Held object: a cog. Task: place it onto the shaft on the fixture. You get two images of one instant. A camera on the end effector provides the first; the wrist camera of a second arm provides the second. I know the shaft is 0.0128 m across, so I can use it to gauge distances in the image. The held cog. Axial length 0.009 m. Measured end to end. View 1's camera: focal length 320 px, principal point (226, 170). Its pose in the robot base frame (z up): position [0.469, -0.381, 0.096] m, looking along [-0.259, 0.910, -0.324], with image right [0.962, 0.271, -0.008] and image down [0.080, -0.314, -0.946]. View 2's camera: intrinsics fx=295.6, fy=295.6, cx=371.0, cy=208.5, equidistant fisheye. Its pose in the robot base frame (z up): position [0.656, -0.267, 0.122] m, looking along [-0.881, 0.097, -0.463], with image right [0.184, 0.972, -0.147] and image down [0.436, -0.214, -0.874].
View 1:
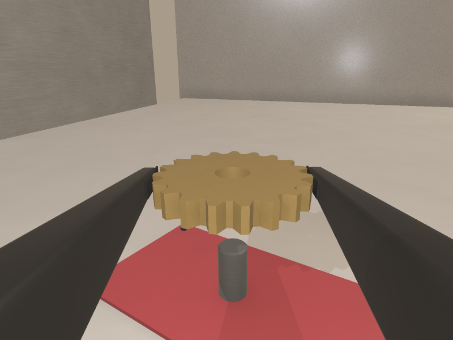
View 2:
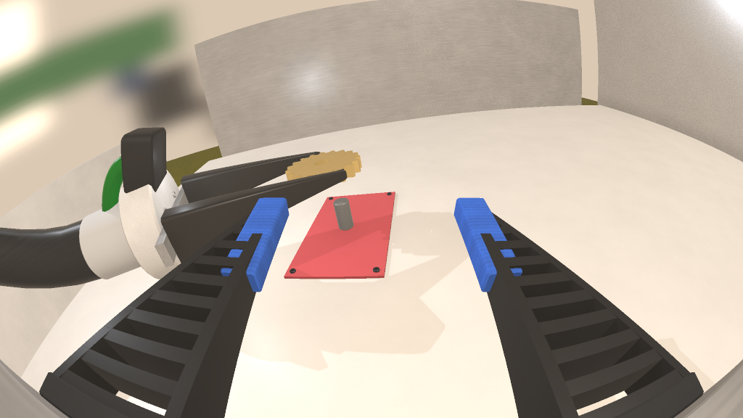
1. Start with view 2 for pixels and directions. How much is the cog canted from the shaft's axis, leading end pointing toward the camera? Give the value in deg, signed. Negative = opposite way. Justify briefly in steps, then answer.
If it were straight, the cog would be seen about 71° from end-on
It's seen about 71° from end-on
Its top leans 71 - 71 = 0°
So: 0

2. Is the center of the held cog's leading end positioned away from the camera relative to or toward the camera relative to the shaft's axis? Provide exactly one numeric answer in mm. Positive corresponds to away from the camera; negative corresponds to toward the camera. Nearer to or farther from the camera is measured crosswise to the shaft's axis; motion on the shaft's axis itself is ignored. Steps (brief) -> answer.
View 2: leading end at (324, 173), shaft at (340, 200)
View 1: leading end at (232, 195), shaft at (232, 245)
Let g be the gap along the axis, d the offset away from view 2's camera, and s the offset to the right in view 2
s ≈ -7.6 mm
In view 2 it looks 23.2 mm out along the axis: 0.91 g + 0.42 d + 0.01 s = 23.2
In view 1 it looks -0.2 mm across the axis (right is positive): -0.97 d + 0.24 s = -0.2
Solving: g = 26.4 mm, d = -1.7 mm
So: -1.7

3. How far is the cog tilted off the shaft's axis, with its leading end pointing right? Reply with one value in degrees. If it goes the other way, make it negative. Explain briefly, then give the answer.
Leading end at (324, 173)
10 mm back along its center line: (322, 161)
If it were straight, that would be at (322, 161)
The difference has a component of 0.0 px left
At about 1.32 px/mm, that's 0.0 / 1.32 = 0.0 mm
Its top leans asin(0.0 / 10) = 0° that way
So: 0

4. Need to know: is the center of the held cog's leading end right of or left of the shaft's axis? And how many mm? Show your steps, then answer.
Leading end at (324, 173), shaft at (340, 200)
Gap along the axis ≈ 26.5 mm
Pushed straight on, it lands at (331, 203)
Its miss has a component of 9.5 px left
Scale that way ≈ 1.24 px/mm
Offset = 9.5 / 1.24 = 7.7 mm
So: left, 7.7 mm
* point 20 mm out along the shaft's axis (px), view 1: (232, 202)
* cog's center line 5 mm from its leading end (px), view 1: (232, 183)
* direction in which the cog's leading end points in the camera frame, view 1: [0.01, 0.95, 0.32]
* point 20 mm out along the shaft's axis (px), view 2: (335, 178)
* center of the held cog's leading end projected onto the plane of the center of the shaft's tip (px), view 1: (232, 255)
